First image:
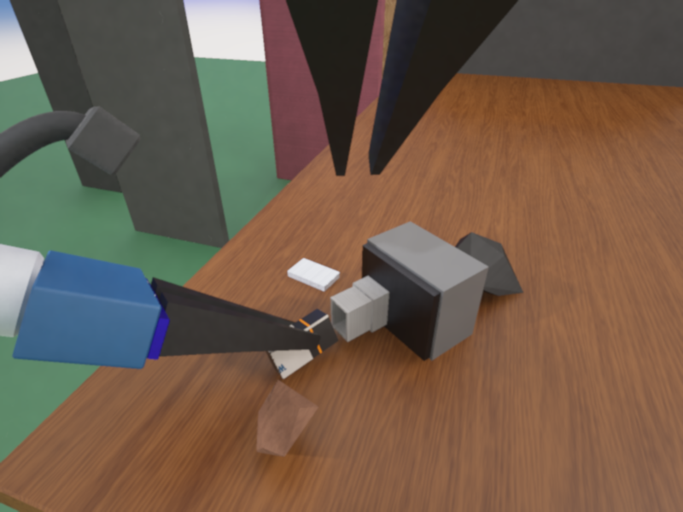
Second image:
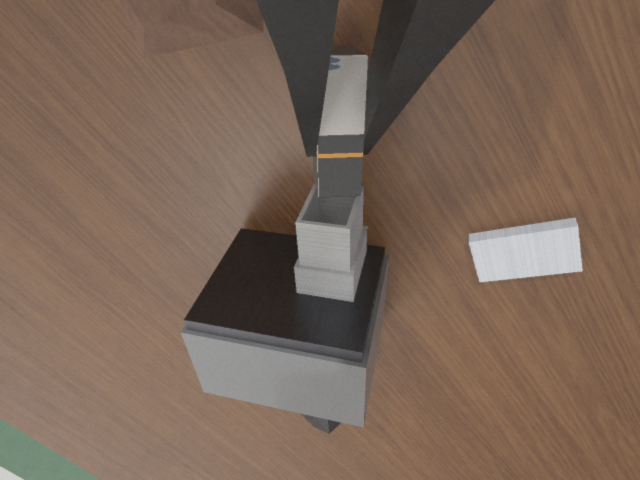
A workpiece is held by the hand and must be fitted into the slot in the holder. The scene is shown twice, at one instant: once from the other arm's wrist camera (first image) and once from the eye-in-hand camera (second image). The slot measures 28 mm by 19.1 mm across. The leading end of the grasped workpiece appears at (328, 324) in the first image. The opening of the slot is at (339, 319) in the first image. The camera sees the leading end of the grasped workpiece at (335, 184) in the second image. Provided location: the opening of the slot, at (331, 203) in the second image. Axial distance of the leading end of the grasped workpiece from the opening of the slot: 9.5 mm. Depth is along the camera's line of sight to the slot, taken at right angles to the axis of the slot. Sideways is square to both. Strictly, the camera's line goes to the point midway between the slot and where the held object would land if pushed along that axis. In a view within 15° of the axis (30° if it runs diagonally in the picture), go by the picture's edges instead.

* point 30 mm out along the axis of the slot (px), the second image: (329, 140)
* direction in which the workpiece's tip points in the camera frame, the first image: [0.79, -0.47, 0.38]
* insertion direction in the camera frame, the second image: [0.04, 0.77, 0.64]
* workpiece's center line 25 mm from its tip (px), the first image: (302, 341)
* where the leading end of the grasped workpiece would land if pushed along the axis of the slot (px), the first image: (337, 319)
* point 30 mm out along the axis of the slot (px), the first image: (307, 335)
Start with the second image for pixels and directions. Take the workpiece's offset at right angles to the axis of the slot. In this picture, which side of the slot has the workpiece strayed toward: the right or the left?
It has strayed toward the right.
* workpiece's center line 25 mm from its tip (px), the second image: (336, 125)
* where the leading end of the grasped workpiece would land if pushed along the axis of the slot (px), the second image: (336, 202)
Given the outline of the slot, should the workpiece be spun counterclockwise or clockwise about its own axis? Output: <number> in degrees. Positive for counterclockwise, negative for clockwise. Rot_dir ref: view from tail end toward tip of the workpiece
-19.7
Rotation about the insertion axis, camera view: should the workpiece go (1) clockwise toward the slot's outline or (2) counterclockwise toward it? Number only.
1
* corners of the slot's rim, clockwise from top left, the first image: (331, 300), (346, 313), (346, 338), (332, 325)
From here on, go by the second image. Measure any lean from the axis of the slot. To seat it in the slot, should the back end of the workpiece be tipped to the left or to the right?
left
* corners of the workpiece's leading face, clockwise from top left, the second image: (314, 173), (350, 172), (359, 196), (319, 197)
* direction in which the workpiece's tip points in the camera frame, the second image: [0.00, 0.86, 0.51]
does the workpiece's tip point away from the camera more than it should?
no
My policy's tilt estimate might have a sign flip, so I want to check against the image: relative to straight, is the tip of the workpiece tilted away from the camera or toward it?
The tip is tilted toward the camera.
